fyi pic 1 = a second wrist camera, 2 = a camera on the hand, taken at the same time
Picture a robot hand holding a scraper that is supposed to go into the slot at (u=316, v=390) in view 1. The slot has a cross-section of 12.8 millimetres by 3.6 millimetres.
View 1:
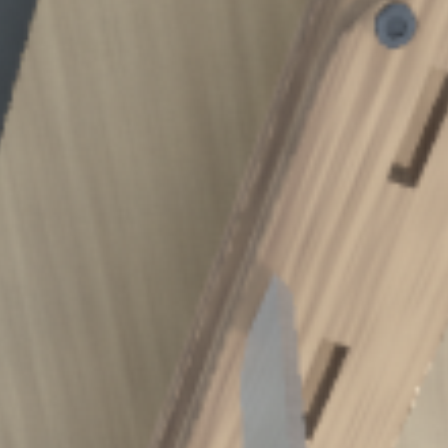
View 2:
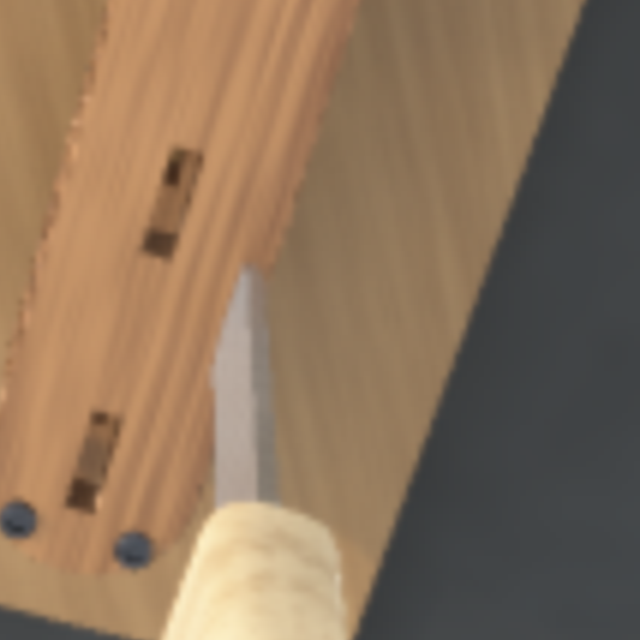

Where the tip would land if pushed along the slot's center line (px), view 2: (237, 294)
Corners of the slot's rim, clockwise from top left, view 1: (321, 338), (350, 347), (311, 441), (283, 432)
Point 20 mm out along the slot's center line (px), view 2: (166, 276)
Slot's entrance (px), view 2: (172, 203)
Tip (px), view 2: (237, 295)
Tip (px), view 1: (264, 306)
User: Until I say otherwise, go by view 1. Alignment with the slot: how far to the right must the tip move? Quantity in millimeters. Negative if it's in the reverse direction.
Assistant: 4.6
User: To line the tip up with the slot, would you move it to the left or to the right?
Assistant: Right
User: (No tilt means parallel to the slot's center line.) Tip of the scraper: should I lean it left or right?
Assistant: Left.
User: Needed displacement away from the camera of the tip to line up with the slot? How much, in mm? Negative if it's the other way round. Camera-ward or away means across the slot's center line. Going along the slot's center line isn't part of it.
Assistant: 11.7
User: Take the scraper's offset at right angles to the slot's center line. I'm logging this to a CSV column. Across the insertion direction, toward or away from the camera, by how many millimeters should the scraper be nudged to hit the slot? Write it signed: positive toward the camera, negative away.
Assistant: -11.7
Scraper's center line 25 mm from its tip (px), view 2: (241, 383)
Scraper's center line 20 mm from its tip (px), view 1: (269, 384)
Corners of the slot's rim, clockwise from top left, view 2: (172, 145), (205, 154), (172, 261), (140, 252)
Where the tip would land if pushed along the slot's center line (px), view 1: (264, 305)
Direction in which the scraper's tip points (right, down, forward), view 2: [0.00, -0.34, 0.94]
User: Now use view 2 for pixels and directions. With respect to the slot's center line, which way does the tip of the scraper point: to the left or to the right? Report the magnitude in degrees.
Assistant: 0.9 degrees left
